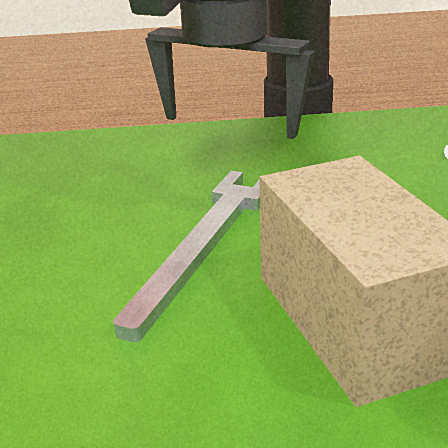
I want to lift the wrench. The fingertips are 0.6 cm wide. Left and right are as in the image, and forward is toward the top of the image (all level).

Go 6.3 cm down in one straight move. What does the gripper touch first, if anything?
Nothing
